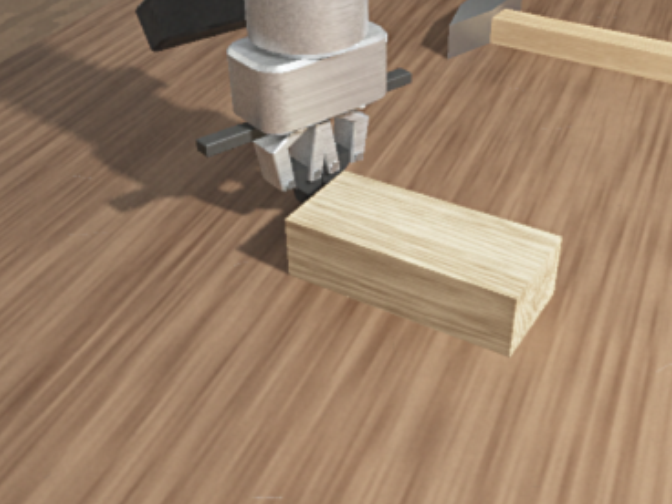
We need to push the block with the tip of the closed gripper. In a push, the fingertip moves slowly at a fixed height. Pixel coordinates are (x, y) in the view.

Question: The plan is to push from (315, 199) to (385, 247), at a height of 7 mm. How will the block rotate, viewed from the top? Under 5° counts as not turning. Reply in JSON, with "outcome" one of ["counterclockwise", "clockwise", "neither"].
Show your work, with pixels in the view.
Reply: In the view, it goes mostly right.
The center of mass is at (420, 256). Projected to the push's height, it's at (419, 271).
The push's line passes through the center of mass.
Pushing right, through the center of mass, slides it with almost no turn.
Answer: {"outcome": "neither"}
